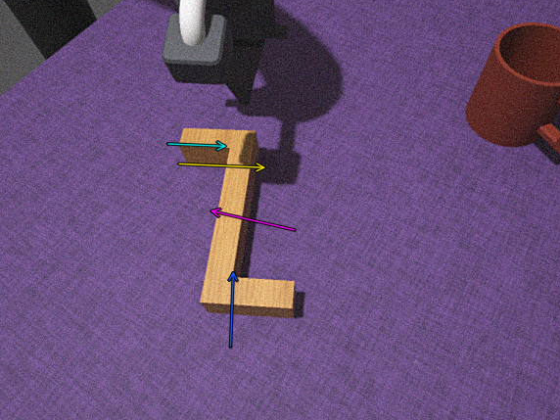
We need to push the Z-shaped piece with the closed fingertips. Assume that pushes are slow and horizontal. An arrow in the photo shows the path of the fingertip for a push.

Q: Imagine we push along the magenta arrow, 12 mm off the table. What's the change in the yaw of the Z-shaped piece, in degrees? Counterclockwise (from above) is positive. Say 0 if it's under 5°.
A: 0
